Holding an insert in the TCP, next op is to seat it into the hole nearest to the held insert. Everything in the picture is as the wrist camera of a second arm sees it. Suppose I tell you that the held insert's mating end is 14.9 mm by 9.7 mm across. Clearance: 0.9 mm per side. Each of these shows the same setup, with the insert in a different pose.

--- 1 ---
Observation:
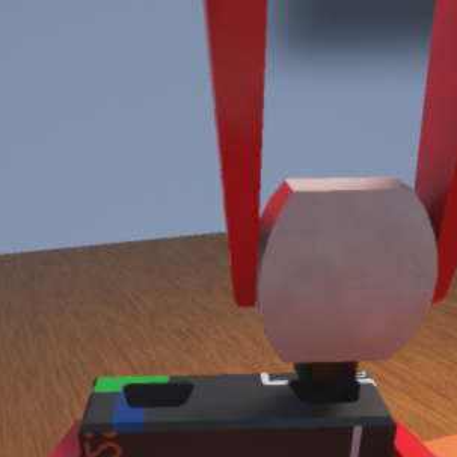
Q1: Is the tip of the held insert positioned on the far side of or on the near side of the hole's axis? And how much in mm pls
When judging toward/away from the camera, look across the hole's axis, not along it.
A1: 0.0 mm
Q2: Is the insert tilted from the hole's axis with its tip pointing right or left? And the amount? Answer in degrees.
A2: 0°
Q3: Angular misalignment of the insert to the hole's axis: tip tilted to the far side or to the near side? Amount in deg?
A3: 0°
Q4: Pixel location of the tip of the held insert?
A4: (327, 383)

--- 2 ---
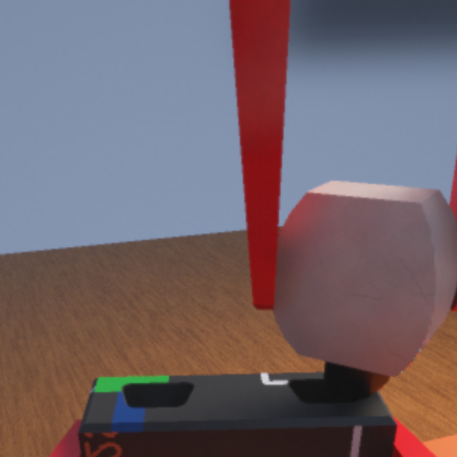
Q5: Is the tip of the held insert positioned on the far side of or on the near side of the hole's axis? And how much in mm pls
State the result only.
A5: far side, 1.3 mm
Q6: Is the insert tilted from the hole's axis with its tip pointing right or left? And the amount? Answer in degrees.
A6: right, 1°
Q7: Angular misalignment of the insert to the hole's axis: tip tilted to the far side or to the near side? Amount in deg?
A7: far side, 1°
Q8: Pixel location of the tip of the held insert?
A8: (351, 388)
